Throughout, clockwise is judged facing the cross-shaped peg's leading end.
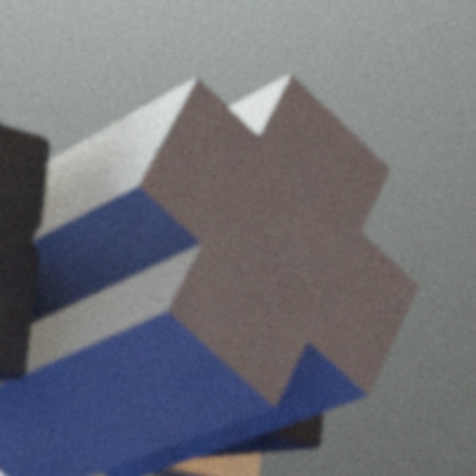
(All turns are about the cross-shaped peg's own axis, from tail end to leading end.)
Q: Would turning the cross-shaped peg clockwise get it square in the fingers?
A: No

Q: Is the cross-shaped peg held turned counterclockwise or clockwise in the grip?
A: Clockwise
